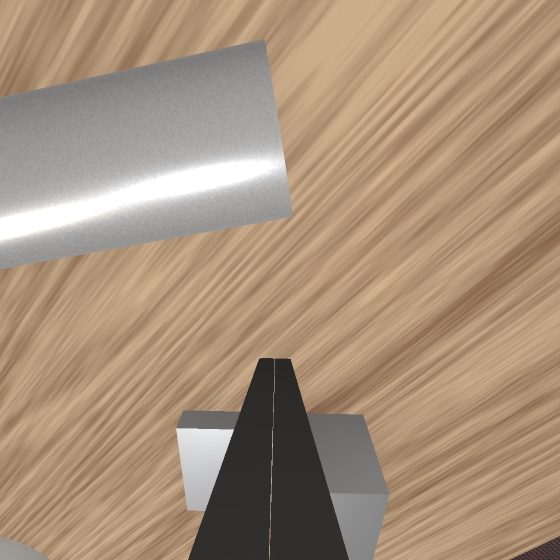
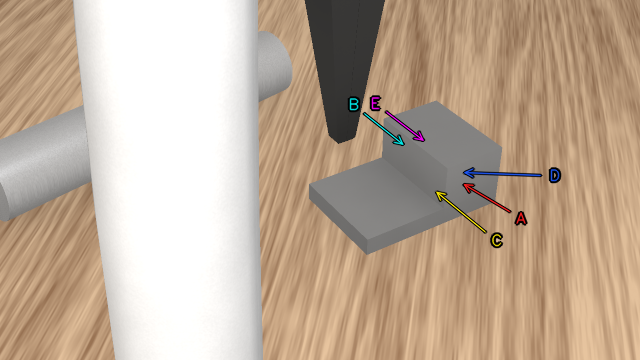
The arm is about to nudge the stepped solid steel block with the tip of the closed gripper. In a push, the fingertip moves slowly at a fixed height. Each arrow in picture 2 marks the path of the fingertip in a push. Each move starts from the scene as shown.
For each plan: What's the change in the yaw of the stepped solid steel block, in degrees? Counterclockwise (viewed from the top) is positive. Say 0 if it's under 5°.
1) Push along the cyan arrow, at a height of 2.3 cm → 0
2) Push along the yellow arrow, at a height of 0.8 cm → 0
